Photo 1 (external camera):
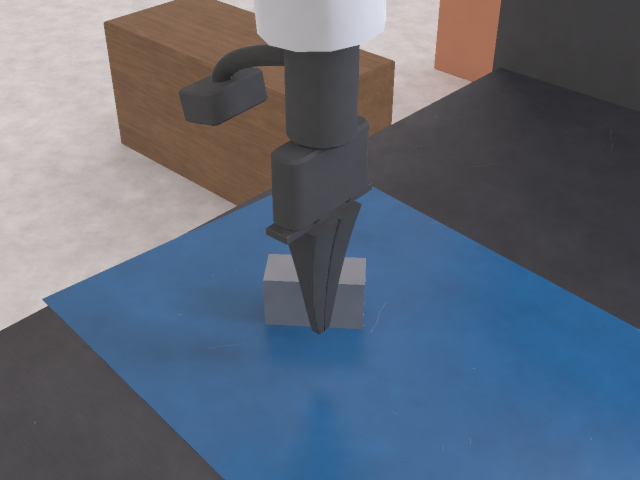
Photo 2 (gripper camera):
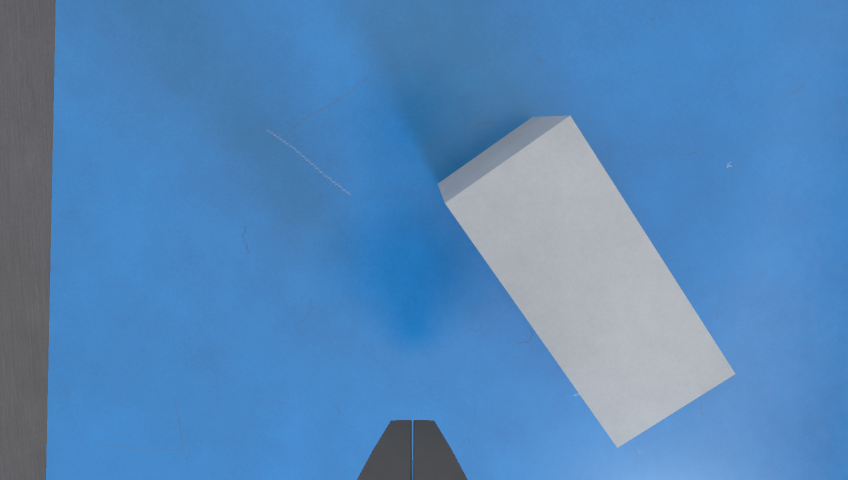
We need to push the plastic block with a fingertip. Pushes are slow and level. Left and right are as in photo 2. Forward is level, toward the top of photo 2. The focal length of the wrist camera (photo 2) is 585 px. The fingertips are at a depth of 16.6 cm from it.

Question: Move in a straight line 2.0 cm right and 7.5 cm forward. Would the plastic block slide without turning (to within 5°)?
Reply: No

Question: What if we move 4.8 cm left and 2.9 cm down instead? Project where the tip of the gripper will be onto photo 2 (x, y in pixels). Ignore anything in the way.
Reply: [267, 386]

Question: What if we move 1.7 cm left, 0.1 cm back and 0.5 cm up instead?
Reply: [352, 443]
